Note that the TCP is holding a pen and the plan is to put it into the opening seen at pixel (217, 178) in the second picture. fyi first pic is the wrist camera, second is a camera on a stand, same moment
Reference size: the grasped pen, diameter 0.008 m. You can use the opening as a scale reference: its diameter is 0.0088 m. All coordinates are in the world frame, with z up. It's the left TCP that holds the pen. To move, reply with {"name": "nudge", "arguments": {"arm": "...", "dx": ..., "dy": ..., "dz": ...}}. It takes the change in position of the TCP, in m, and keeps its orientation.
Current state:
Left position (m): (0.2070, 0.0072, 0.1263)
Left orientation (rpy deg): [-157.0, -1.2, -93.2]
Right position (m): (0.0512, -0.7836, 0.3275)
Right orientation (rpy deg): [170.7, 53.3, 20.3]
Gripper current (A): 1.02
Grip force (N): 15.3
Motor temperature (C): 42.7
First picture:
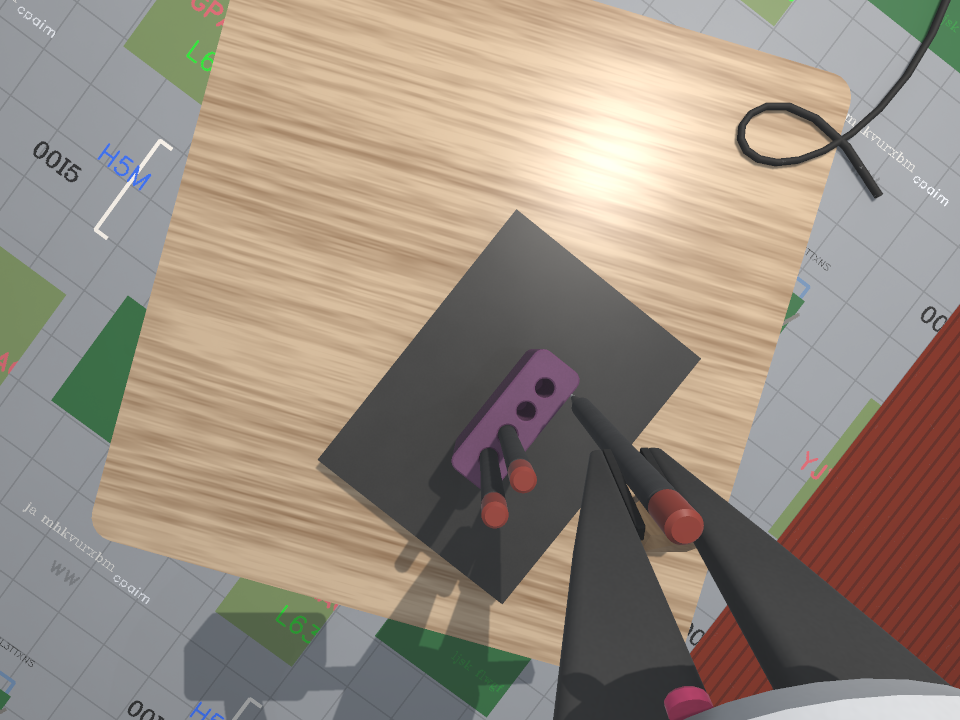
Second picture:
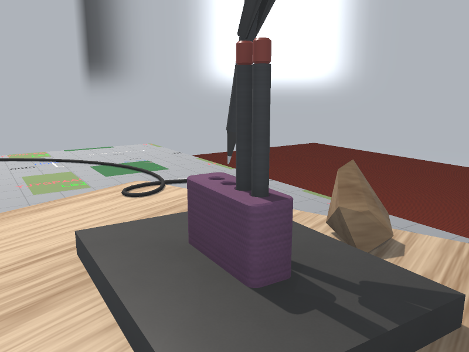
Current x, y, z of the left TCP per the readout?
(0.2070, 0.0072, 0.1263)
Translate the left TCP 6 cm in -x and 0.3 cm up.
{"name": "nudge", "arguments": {"arm": "left", "dx": -0.0600, "dy": 0.0000, "dz": 0.0030}}
